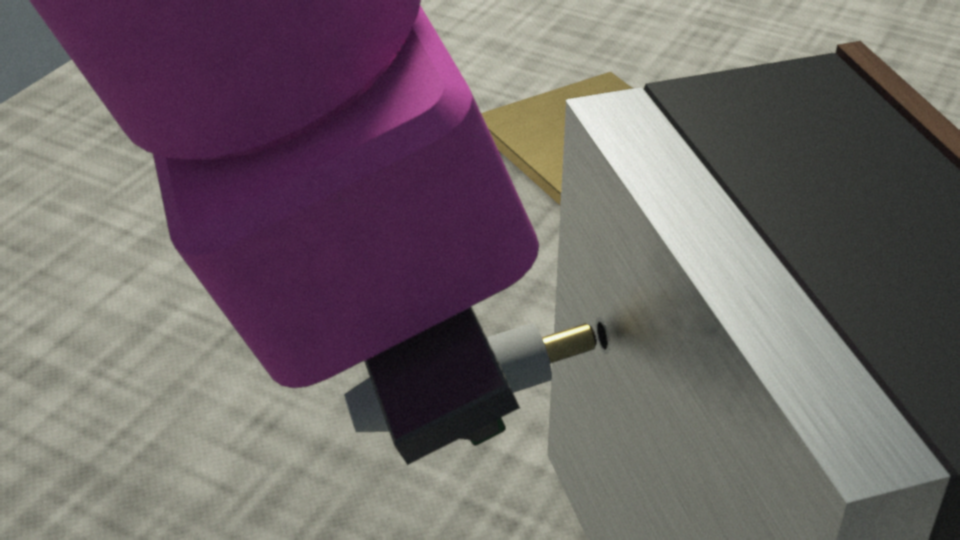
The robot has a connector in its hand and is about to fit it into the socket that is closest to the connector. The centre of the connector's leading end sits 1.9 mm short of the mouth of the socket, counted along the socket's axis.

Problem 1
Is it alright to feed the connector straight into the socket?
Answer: No. Swing the connector's tail end 6 degrees up in the image and 5 degrees toward the camera, pivoting on its tip. Then slide it straight in.
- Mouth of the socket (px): (602, 335)
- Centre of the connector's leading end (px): (593, 335)
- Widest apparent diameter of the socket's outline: 29 px
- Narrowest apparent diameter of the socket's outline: 9 px
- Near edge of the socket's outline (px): (607, 334)
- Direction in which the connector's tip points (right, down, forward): [0.94, -0.29, 0.16]
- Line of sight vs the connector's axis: 77 degrees
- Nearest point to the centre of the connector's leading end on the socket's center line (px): (593, 337)
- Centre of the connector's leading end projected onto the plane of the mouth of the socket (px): (602, 333)
